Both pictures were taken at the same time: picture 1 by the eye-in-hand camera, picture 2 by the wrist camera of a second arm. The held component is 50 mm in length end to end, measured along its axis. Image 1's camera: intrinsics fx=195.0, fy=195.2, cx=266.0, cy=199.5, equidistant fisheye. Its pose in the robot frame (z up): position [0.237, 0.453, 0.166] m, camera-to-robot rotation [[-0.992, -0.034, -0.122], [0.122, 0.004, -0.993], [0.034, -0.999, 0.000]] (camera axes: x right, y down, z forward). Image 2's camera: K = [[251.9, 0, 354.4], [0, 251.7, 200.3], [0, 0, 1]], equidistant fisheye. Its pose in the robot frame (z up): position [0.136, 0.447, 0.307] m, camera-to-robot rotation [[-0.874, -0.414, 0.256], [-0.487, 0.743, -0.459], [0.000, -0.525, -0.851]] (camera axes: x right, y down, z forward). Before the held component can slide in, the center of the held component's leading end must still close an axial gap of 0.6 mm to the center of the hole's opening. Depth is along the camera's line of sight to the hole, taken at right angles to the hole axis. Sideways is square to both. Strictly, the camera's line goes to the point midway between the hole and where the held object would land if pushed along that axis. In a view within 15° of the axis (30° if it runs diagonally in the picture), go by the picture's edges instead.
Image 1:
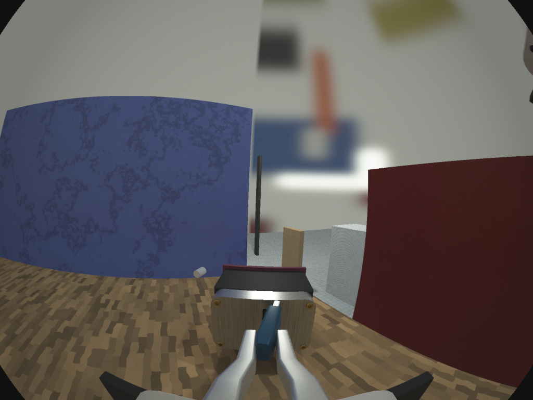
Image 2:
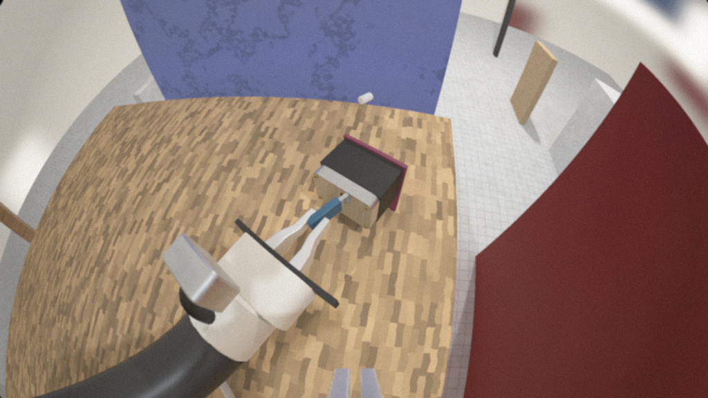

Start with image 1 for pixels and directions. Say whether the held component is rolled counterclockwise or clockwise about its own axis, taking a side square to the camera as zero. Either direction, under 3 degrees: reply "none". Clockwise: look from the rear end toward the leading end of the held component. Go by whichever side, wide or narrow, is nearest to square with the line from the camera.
counterclockwise
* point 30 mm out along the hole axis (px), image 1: (265, 340)
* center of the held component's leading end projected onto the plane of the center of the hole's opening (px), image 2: (348, 196)
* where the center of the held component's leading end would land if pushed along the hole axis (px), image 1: (277, 307)
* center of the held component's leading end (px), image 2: (348, 196)

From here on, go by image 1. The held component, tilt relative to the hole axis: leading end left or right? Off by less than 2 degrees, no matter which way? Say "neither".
right

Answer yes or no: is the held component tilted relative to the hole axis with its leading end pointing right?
yes
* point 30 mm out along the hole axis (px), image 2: (324, 216)
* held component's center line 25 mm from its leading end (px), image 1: (271, 326)
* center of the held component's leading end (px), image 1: (277, 307)
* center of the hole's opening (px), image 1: (265, 315)
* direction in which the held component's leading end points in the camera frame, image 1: [0.20, 0.01, 0.98]
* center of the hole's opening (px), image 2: (342, 196)
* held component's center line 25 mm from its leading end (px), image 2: (329, 210)

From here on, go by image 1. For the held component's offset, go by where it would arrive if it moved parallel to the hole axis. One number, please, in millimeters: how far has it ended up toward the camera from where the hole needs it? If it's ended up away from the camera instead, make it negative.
+8 mm

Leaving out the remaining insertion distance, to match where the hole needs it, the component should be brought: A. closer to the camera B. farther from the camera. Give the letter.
B

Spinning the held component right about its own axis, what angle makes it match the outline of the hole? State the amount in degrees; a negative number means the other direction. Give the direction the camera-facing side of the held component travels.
+2
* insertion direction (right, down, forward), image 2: [0.59, -0.69, 0.42]

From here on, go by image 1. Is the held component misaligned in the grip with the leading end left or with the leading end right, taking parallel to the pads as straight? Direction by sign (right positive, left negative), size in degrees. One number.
+11
